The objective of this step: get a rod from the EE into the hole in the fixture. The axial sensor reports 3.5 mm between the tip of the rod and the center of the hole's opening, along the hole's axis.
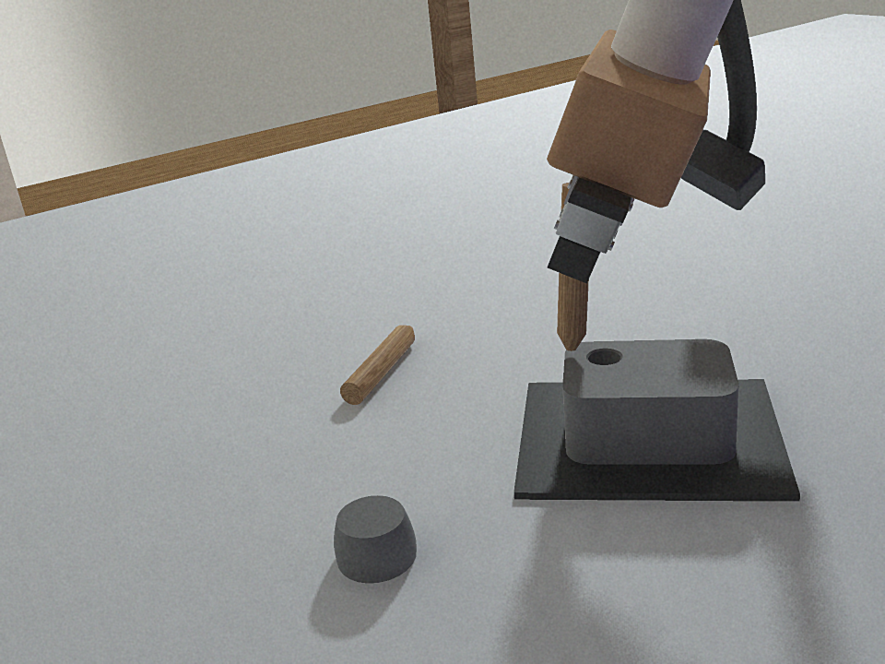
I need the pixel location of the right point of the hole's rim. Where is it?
(620, 356)
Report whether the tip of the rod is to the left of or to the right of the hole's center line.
left
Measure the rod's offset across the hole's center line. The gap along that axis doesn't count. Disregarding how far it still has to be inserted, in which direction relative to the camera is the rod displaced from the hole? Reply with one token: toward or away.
away
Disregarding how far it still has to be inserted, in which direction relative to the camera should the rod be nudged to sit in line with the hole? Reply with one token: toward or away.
toward
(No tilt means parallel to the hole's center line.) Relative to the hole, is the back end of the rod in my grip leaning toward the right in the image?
Yes
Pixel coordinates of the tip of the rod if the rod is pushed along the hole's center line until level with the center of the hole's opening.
(571, 355)
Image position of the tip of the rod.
(570, 349)
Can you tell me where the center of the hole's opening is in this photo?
(604, 356)
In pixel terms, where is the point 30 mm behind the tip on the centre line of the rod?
(573, 292)
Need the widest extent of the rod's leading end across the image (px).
10 px
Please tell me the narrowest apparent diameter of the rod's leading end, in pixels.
4 px
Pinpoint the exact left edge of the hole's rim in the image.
(588, 357)
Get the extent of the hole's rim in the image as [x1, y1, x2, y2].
[588, 349, 620, 364]
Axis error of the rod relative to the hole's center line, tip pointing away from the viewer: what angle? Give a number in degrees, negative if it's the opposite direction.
-6.7
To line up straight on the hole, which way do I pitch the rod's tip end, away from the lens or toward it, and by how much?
Away from the lens, 6.7°
